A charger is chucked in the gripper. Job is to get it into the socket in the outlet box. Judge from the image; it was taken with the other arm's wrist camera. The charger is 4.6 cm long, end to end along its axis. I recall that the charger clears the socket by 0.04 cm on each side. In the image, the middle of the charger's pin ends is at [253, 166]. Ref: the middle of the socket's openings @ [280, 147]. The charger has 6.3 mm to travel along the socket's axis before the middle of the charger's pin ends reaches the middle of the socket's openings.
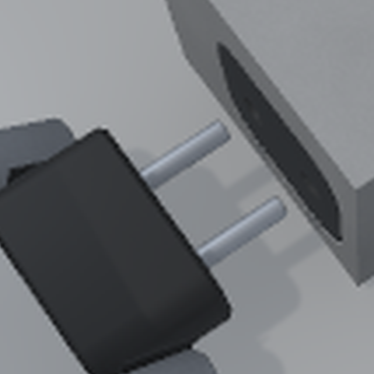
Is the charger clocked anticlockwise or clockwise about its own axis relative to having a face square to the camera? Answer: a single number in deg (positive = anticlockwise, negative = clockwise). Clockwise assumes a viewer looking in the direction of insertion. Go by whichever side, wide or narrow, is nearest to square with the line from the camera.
24
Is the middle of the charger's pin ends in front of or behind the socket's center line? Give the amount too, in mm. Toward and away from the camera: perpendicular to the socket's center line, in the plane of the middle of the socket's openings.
Can't tell exactly from this view: probably between 3 mm in front and 12 mm behind. A closer look or another angle would help.
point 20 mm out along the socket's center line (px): [193, 205]
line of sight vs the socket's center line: 79°
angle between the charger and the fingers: 30°
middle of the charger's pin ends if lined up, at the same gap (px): [253, 165]
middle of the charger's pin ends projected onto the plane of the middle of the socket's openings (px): [281, 148]
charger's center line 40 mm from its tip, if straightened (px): [74, 285]
